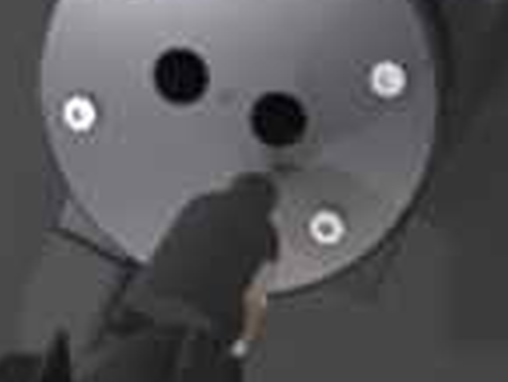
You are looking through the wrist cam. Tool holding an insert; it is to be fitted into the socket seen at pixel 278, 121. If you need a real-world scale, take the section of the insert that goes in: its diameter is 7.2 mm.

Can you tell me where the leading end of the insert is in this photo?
x=253, y=194
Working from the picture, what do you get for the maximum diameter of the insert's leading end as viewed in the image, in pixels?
53
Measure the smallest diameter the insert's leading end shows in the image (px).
47
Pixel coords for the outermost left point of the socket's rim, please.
x=250, y=119
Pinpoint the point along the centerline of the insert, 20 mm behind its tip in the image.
x=205, y=278
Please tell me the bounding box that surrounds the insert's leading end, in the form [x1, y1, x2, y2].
[227, 169, 279, 218]
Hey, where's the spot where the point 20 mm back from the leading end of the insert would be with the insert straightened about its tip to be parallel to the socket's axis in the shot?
x=203, y=255
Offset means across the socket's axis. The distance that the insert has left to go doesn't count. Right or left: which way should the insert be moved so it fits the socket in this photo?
right
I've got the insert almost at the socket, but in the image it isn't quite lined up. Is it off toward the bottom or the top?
bottom
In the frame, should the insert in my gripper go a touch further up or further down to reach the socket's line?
up
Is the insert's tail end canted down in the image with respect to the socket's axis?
yes
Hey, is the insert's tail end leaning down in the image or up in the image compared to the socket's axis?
down
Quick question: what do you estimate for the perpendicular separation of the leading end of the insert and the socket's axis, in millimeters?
9
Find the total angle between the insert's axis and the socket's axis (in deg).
8
